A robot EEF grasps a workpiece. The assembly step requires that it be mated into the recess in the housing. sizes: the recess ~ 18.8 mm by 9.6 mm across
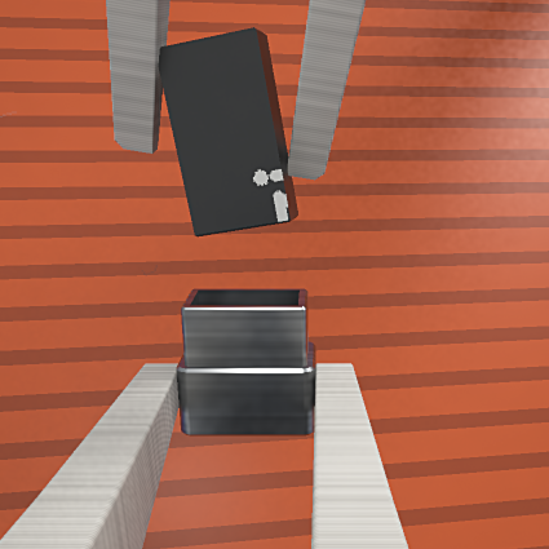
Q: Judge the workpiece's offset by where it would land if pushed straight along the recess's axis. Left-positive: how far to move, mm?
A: 0.7 mm
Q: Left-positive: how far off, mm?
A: -0.7 mm
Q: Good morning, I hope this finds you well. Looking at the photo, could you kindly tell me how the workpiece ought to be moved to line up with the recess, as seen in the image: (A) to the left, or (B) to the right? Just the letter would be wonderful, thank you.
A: A
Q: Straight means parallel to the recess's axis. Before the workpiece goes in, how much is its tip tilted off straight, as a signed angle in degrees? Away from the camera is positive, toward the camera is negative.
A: -6°
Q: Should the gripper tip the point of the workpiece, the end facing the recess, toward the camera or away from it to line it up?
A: Away from it
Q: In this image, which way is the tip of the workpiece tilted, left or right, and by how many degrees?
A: Right, 9 degrees
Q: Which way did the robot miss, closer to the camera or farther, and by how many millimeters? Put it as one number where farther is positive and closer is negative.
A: +7.9 mm
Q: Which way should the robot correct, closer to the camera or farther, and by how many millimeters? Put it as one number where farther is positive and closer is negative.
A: -7.9 mm
